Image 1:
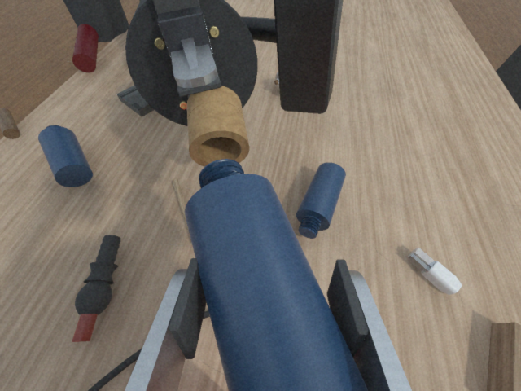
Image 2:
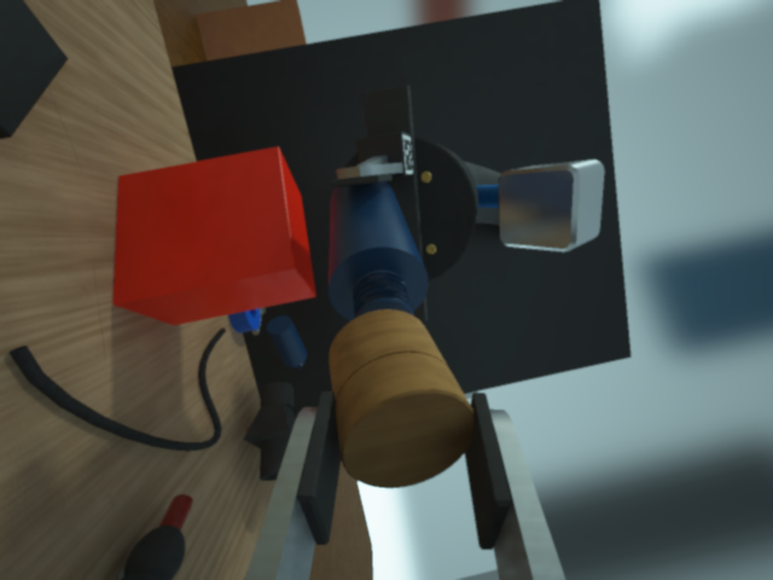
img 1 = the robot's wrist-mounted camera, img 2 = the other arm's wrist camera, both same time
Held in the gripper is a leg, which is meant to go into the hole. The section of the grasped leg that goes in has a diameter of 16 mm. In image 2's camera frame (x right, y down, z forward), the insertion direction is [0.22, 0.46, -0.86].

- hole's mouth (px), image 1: (220, 151)
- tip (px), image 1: (220, 173)
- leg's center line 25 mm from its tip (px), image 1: (242, 236)
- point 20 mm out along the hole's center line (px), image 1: (225, 197)
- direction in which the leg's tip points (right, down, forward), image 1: [-0.35, -0.79, 0.50]
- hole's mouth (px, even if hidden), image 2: (381, 353)
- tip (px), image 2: (385, 322)
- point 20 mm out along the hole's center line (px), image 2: (365, 308)
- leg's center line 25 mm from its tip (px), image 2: (374, 266)
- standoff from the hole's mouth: 13 mm
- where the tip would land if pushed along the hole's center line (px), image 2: (397, 351)
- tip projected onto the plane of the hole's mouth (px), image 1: (217, 145)
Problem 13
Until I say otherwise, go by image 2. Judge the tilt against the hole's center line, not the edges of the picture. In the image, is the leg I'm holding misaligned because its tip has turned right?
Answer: No
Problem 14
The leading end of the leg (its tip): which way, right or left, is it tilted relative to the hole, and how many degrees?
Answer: Left, 8°
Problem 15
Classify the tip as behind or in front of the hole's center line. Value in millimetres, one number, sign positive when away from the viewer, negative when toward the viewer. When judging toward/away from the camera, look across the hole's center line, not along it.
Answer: 1
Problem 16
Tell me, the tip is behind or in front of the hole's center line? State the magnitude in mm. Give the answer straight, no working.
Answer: 1 mm behind
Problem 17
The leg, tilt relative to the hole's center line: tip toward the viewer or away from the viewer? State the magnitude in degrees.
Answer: 9° away
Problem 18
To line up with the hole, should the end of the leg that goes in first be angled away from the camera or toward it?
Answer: toward
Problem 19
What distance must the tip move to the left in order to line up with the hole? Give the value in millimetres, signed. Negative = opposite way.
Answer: 4
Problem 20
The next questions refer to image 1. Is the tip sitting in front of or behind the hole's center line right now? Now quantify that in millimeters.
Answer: 4 mm in front
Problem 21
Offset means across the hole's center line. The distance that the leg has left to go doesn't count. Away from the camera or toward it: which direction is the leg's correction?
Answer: Away from the camera.
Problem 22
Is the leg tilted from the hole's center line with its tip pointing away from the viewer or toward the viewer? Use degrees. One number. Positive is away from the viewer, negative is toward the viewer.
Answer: 7
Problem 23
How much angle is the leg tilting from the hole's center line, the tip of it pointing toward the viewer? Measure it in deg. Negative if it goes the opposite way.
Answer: -7
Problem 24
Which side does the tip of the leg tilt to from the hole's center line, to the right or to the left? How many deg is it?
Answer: 10° left
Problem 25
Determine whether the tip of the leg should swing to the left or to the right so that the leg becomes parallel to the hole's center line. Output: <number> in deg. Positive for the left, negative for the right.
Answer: -10
